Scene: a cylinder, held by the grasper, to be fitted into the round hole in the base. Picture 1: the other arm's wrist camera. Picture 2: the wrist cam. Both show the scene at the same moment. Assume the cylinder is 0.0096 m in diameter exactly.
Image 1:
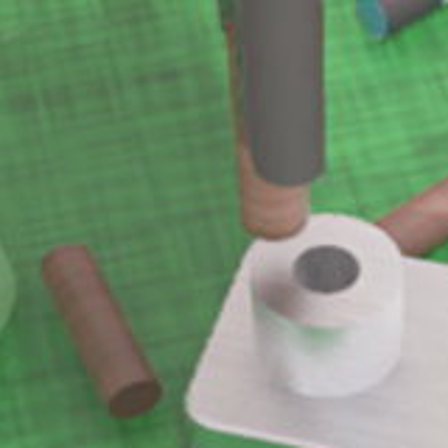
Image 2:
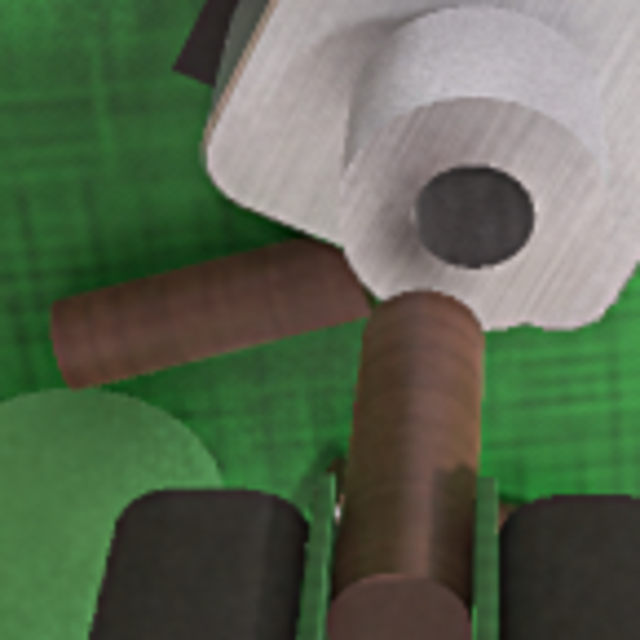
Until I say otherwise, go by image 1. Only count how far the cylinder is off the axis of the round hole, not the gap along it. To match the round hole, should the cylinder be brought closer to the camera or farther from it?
Closer

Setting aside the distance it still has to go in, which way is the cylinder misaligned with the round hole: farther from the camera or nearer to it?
Farther

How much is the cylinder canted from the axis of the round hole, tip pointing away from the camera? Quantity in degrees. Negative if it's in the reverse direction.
-1

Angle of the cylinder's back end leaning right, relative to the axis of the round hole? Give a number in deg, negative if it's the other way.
0
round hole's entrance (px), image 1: [326, 269]
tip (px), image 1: [274, 218]
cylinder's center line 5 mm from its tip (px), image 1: [273, 191]
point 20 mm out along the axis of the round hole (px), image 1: [324, 165]
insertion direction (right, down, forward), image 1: [-0.05, 0.58, 0.81]
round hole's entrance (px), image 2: [474, 217]
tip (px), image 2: [423, 340]
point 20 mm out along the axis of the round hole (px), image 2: [471, 367]
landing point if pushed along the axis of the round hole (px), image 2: [426, 284]
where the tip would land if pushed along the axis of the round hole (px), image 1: [276, 256]

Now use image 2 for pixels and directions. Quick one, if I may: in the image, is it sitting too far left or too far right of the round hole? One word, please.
left
